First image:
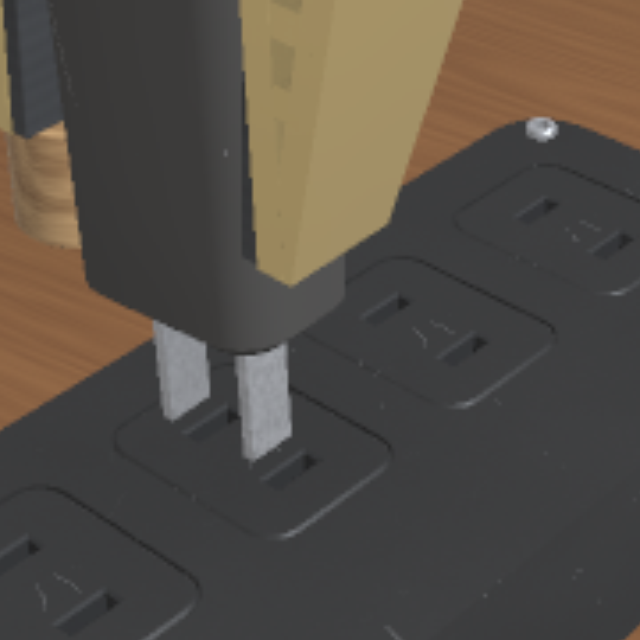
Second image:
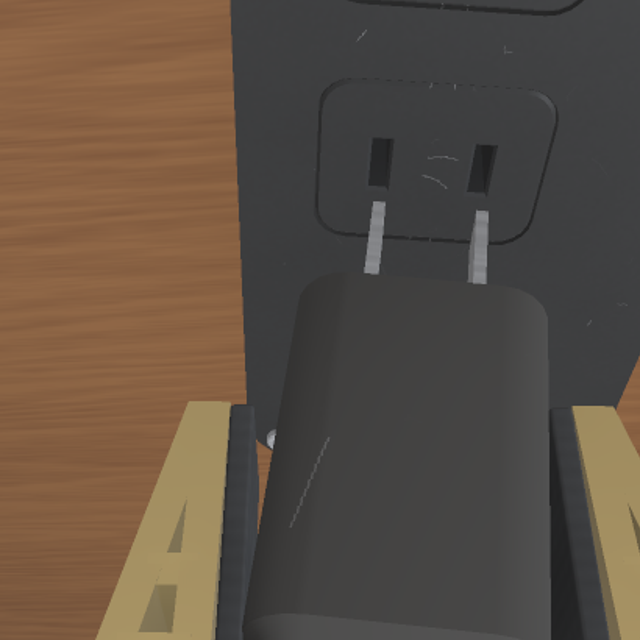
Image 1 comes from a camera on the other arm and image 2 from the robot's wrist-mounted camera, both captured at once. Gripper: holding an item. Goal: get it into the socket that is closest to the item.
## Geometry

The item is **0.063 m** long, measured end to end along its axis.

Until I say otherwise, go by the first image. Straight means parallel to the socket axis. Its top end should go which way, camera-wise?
Toward the camera.
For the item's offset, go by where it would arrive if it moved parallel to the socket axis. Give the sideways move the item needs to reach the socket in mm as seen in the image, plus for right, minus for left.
+3 mm
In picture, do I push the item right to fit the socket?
Yes
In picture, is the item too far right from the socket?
No
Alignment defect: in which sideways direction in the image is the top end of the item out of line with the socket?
Left
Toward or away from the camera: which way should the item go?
Away from the camera
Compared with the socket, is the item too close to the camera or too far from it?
Too close
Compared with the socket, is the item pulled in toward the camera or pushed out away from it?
Pulled in
